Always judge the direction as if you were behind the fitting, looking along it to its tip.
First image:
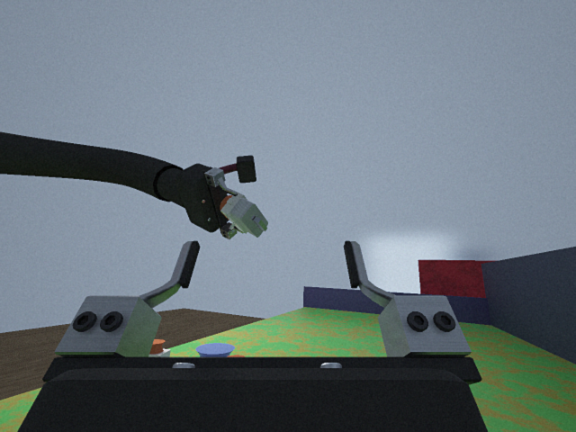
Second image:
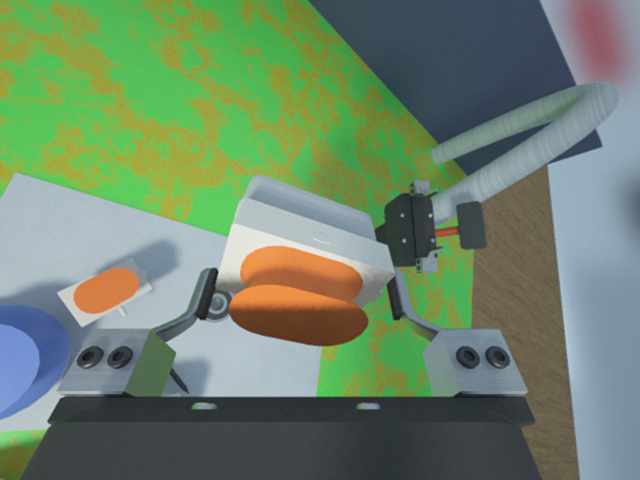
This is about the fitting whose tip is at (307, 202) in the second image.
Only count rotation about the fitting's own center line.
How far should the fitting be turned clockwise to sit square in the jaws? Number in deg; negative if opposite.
-23

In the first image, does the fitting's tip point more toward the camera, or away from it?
Toward
